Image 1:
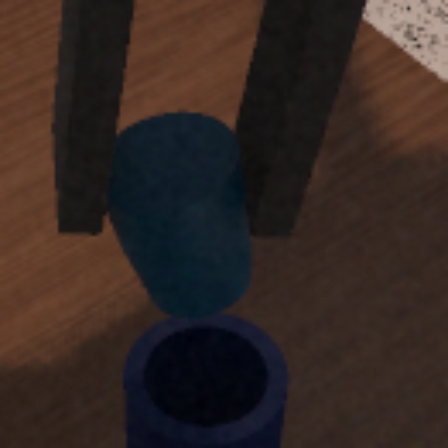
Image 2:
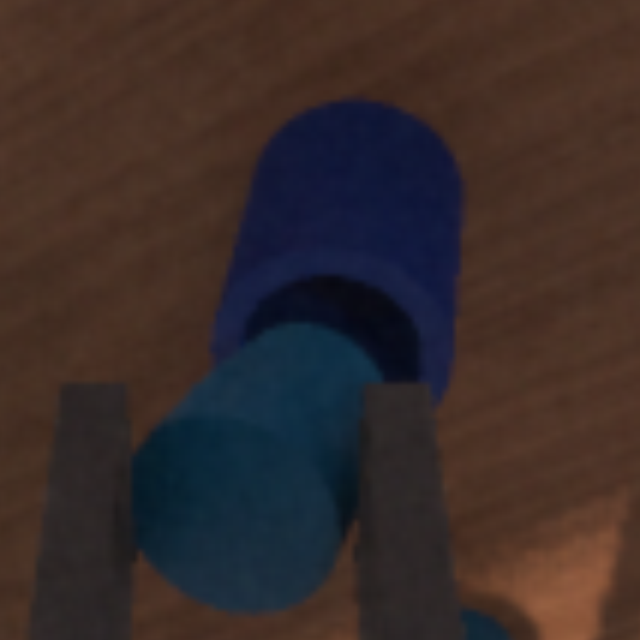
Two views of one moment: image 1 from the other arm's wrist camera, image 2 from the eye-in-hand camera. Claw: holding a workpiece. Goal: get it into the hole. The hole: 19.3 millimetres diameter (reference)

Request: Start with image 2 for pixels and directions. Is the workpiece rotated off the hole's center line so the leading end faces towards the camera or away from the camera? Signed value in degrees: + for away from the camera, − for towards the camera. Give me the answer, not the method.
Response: 3
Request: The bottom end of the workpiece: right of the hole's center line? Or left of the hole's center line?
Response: Left
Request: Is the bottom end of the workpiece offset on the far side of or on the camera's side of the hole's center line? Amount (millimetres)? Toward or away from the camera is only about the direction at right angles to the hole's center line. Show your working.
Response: Image 2: leading end at (310, 396), hole at (330, 355)
Image 1: leading end at (199, 279), hole at (206, 375)
Let g be the gap along the axis, d the offset away from image 2's camera, and s the offset to the right in image 2
s ≈ -1.4 mm
In image 2 it looks 4.2 mm out along the axis: 0.53 g + 0.85 d + 0.01 s = 4.2
In image 1 it looks 14.0 mm out along the axis: 0.59 g - 0.81 d + 0.03 s = 14.0
Solving: g = 16.5 mm, d = -5.3 mm
So: Camera's side, 5.3 mm
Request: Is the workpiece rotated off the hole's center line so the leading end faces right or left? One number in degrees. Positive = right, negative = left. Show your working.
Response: Leading end at (310, 396)
20 mm back along its center line: (241, 498)
If it were straight, that would be at (288, 520)
The difference has a component of 49.5 px left
At about 11.39 px/mm, that's 49.5 / 11.39 = 4.3 mm
Its back end leans asin(4.3 / 20) = 12° that way, so its leading end points right
So: 12
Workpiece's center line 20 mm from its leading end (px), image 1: (170, 179)
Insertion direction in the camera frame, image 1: [-0.02, 0.59, 0.80]
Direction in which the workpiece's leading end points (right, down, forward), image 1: [0.20, 0.63, 0.75]
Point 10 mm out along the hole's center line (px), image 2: (322, 408)
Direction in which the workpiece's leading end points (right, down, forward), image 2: [0.33, -0.50, 0.80]
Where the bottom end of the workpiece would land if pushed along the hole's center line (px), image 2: (325, 309)
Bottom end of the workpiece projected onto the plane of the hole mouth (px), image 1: (197, 347)
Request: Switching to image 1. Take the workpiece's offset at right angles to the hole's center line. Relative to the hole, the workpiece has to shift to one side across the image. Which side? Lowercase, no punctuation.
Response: right
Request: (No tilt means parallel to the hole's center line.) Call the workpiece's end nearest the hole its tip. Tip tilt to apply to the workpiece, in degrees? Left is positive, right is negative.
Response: +13°
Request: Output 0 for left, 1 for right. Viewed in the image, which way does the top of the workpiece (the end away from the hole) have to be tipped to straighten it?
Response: 1
